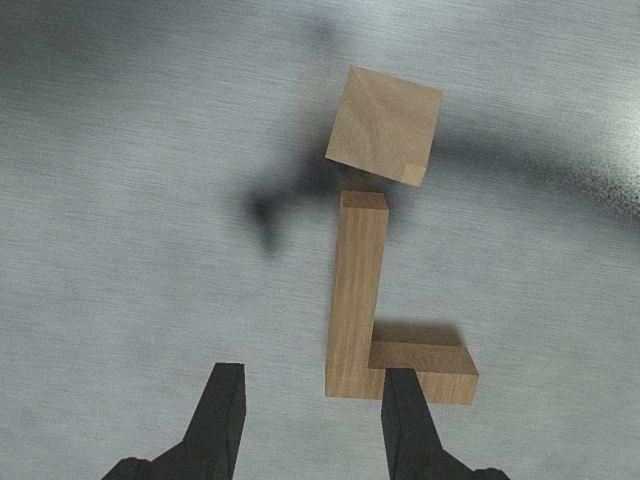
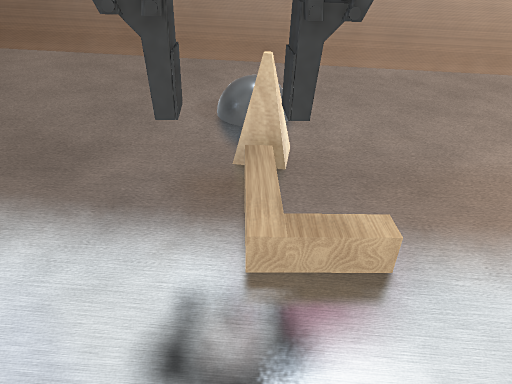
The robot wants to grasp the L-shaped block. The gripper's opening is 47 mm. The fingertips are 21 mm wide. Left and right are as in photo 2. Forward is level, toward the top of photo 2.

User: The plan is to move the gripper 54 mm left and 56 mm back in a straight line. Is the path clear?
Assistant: Yes.
